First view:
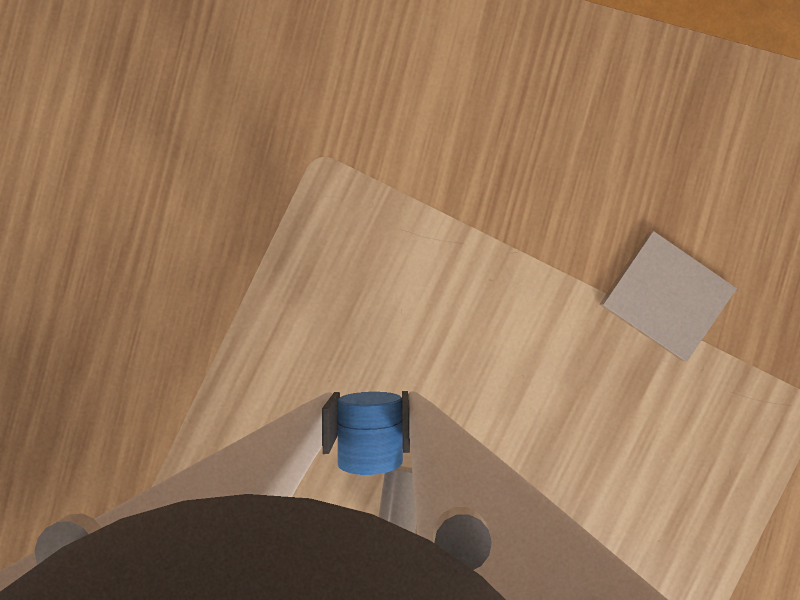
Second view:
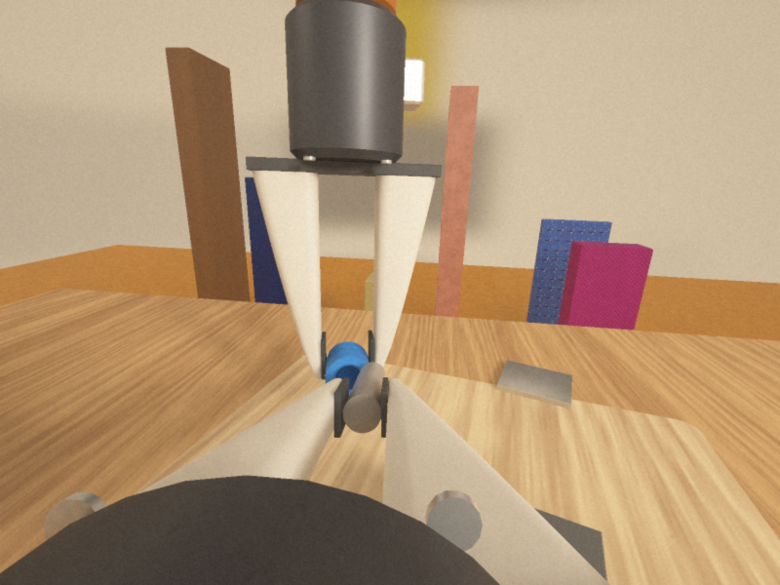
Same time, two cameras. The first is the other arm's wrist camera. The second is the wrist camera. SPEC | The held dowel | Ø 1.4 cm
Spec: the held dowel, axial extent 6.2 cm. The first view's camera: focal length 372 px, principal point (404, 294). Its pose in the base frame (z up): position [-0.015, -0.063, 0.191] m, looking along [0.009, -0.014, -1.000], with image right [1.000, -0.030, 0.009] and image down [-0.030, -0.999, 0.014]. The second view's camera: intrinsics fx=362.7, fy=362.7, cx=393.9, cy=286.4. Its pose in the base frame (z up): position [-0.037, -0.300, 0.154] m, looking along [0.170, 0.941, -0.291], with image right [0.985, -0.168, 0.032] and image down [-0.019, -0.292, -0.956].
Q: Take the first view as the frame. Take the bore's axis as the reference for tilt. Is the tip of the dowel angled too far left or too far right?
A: Too far right

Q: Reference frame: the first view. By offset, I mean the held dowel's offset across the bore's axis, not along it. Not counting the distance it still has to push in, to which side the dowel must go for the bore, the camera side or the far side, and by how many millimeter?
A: To the far side, 3.0 mm.

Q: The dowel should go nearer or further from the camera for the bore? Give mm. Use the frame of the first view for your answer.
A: Further, 3.0 mm.

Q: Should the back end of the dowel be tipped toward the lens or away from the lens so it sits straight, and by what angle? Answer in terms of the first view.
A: Away from the lens, 13°
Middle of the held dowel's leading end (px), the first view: (403, 469)
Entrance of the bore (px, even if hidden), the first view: (370, 461)
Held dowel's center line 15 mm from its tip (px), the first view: (398, 513)
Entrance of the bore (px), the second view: (348, 379)
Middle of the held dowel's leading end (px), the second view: (372, 375)
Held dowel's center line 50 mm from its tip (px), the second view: (365, 403)
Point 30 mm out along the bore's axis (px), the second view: (350, 409)
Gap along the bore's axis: 2.0 mm
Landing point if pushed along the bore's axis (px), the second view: (372, 373)
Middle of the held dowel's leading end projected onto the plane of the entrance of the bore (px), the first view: (403, 463)

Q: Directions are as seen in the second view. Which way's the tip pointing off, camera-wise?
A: Away from the camera.

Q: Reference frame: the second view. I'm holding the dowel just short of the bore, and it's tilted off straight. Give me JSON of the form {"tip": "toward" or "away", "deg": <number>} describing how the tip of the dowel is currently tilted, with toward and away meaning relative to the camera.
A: {"tip": "away", "deg": 14}

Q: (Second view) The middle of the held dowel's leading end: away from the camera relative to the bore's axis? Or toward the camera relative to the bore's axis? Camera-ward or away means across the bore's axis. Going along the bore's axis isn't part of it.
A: Toward

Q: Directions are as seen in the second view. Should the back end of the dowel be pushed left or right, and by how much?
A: Right, 7°
